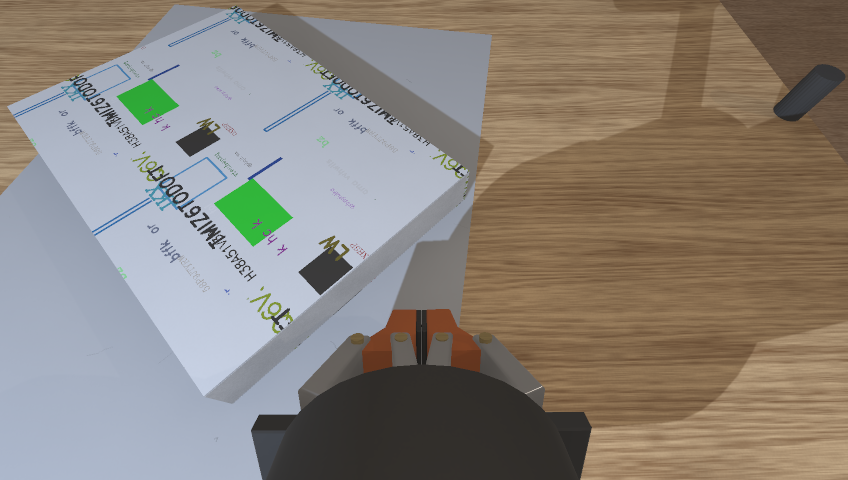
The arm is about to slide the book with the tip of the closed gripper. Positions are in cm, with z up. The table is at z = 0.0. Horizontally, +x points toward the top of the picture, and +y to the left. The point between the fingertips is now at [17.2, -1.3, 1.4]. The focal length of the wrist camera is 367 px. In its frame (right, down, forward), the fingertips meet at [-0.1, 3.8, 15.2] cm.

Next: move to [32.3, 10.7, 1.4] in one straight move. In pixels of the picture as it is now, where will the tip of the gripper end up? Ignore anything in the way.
[227, 89]

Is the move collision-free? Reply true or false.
false

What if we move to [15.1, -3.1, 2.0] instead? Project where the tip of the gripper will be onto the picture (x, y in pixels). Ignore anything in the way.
[467, 382]
